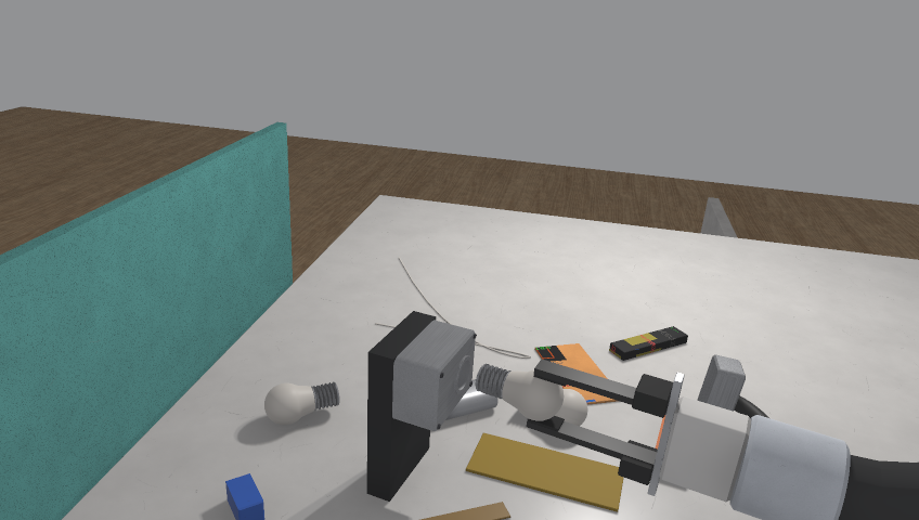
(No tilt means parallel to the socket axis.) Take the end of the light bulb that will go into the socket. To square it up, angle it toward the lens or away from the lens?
Toward the lens

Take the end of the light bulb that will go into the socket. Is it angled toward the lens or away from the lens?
Away from the lens

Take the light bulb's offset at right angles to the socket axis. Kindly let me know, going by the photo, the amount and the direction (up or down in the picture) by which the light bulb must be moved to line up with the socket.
Down, 2.3 mm
